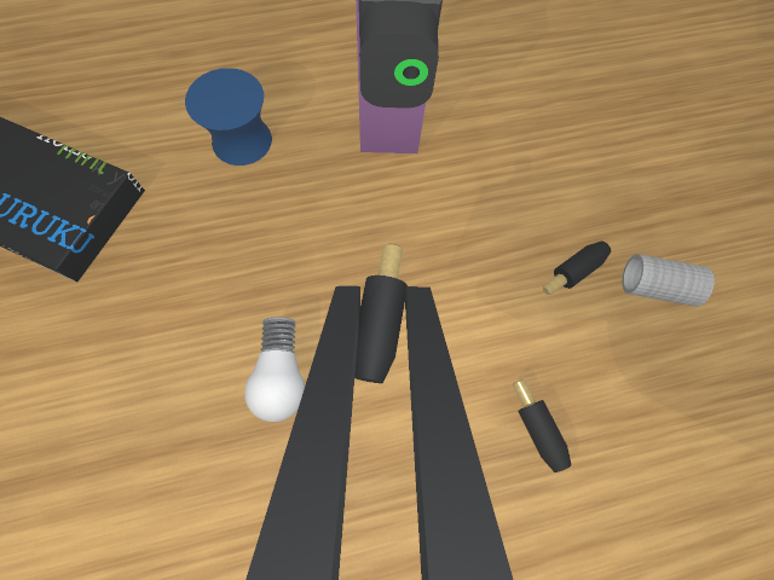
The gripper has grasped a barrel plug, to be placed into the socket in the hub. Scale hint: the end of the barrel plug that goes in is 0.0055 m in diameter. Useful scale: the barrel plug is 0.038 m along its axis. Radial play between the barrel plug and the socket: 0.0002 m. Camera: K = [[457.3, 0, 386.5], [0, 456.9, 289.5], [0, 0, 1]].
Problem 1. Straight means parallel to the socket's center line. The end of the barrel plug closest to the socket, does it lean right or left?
It leans right.
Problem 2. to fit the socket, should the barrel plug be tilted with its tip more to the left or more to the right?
left
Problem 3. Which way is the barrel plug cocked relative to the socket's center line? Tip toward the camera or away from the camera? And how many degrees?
Toward, 2.0 degrees
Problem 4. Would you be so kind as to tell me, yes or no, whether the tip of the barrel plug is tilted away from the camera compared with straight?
No
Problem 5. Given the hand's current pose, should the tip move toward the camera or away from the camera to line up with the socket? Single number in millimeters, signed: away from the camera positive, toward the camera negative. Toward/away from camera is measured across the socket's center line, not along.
5.4
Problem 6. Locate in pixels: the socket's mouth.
(411, 72)
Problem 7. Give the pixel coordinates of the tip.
(393, 246)
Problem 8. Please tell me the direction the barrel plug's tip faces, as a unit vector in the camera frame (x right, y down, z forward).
[0.17, -0.94, 0.29]
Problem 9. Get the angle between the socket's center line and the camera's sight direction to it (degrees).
45.0 degrees
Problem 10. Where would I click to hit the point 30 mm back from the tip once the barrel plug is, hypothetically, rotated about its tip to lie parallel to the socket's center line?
(393, 351)
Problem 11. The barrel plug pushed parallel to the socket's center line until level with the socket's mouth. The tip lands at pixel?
(393, 60)
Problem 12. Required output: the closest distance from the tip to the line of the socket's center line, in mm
7.9 mm
